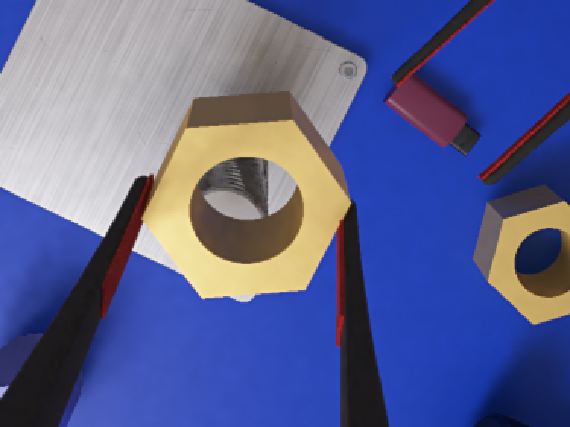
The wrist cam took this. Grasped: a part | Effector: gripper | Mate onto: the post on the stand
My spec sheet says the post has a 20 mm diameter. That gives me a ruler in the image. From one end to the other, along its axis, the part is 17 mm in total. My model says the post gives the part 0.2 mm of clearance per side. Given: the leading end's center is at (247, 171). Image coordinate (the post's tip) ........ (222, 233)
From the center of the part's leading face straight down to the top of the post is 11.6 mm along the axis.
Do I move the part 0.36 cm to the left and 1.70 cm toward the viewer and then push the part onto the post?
Not yet. That move goes the wrong way. Swing the part's tail end 8 deg toward the viewer, pivoting on its leading end. Move the part 0.36 cm to the left and 1.70 cm away from the viewer. Then push it straight on.

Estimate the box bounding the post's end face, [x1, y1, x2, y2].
[179, 191, 264, 275]

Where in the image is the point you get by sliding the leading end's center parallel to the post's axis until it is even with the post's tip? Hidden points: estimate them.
(249, 156)

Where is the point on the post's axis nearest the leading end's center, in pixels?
(219, 254)
